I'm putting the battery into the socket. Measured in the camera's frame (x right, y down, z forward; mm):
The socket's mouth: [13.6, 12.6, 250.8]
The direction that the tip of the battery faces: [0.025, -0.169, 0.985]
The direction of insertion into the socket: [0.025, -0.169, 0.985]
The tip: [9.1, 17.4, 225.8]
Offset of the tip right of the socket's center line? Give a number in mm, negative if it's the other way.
-4

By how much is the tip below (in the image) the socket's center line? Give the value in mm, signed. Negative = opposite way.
1

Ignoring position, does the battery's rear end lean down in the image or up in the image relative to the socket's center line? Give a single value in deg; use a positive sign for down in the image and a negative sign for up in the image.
0

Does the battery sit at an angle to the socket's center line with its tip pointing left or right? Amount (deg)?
0°
